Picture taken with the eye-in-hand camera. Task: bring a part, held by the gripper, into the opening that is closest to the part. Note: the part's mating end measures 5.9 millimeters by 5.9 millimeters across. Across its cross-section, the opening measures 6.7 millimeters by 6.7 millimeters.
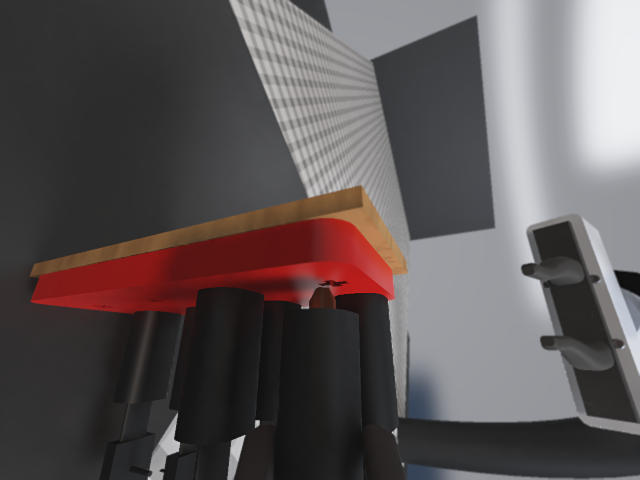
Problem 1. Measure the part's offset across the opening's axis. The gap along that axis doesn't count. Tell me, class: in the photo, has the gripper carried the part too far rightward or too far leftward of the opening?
It has carried it too far leftward.
